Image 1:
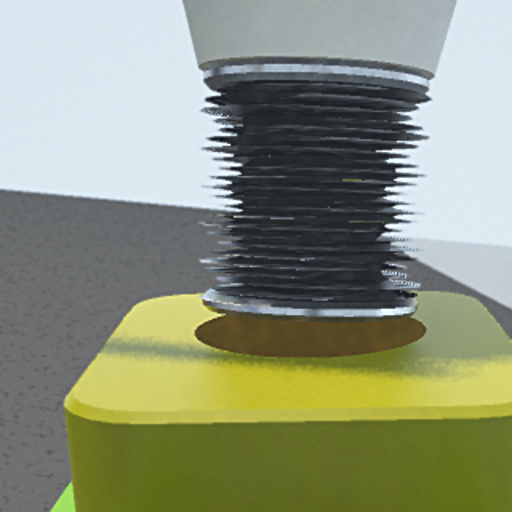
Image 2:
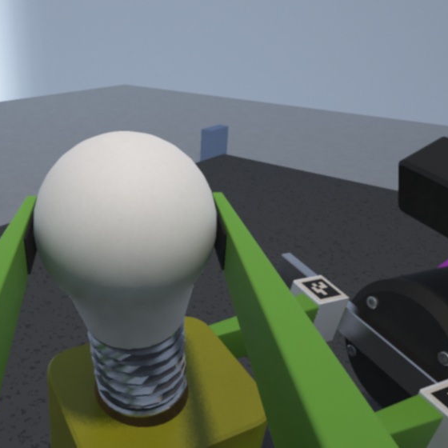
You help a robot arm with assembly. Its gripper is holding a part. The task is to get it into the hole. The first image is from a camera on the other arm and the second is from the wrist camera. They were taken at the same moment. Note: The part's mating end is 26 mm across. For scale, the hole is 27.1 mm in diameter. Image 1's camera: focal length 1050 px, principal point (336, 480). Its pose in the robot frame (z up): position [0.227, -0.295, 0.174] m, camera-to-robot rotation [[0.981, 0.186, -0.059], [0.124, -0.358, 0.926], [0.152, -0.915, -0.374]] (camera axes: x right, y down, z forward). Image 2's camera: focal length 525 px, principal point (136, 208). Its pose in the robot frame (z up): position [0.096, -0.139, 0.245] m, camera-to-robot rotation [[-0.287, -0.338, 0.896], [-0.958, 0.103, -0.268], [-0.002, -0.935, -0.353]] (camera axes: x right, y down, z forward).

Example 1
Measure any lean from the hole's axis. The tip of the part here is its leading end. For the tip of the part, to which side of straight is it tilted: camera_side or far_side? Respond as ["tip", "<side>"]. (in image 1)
["tip", "camera_side"]

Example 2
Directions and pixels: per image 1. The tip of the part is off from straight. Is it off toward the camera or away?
toward

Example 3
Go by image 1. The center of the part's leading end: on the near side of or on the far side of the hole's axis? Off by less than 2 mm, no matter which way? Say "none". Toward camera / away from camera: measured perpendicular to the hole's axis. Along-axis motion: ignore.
none
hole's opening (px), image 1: (310, 328)
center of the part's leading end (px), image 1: (310, 311)
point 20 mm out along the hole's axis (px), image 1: (307, 150)
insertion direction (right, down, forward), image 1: [0.01, 0.93, 0.36]
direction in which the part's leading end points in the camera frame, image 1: [-0.03, 0.97, 0.25]
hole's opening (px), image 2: (141, 387)
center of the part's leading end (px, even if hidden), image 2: (141, 381)
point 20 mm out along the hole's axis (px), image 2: (145, 334)
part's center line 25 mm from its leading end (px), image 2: (134, 314)
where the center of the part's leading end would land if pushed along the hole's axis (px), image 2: (141, 387)
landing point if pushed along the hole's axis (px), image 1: (310, 328)
